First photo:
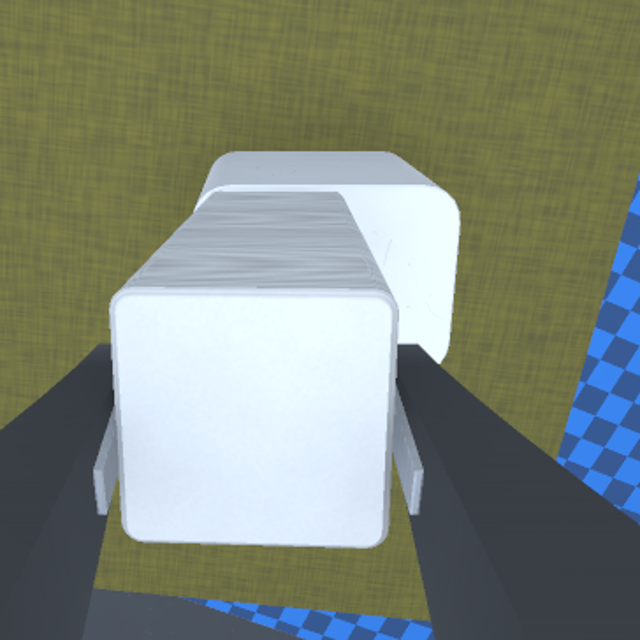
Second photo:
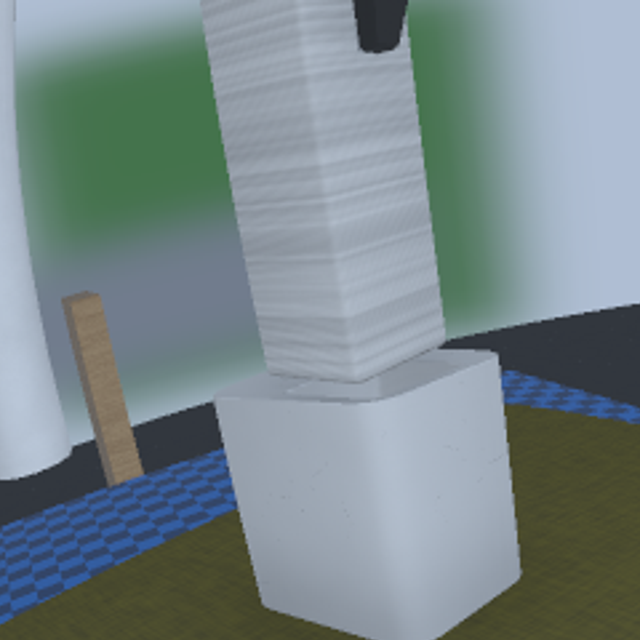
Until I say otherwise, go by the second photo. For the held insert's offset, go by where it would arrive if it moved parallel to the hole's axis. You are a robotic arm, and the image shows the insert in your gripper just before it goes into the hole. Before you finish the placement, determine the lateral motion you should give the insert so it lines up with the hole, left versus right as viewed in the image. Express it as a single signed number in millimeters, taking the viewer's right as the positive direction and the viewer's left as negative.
+4.1 mm
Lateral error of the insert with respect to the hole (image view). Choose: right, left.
Left
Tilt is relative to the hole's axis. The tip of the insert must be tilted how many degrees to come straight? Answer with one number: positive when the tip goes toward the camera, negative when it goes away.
+4.9°
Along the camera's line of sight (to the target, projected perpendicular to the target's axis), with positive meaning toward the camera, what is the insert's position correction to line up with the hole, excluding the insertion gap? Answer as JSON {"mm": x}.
{"mm": -4.8}
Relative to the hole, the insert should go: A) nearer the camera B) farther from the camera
B
